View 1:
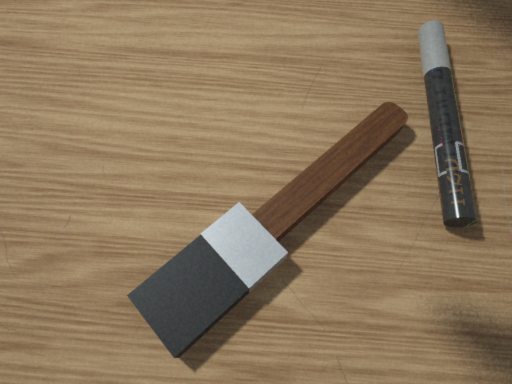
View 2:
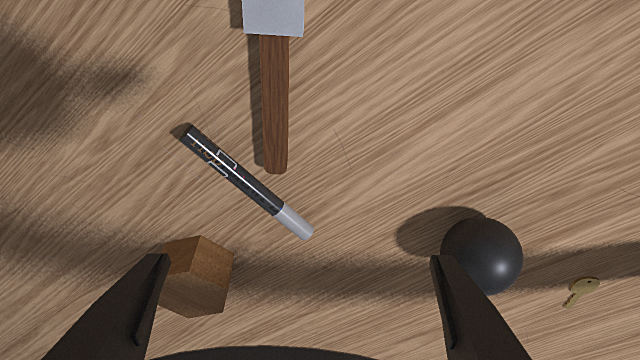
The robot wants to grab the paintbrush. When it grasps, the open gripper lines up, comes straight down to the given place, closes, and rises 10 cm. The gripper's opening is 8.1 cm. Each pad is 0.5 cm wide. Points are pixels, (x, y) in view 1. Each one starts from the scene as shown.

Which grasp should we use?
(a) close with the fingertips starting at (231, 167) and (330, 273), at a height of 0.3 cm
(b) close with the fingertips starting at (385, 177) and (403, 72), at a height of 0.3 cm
(a)

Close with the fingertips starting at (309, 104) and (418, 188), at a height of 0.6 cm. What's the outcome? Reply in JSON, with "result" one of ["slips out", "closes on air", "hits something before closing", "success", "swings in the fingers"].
{"result": "success"}

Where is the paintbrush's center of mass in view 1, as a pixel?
(270, 223)

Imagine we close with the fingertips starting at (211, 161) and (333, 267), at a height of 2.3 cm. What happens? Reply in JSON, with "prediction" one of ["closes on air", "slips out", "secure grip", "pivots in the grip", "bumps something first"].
{"prediction": "closes on air"}

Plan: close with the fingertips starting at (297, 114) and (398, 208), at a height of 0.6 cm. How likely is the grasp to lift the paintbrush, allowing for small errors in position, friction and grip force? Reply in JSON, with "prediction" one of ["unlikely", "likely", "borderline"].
{"prediction": "likely"}

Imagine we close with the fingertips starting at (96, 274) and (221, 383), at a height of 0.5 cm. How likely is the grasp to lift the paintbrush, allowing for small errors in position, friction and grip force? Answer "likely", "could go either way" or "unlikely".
could go either way
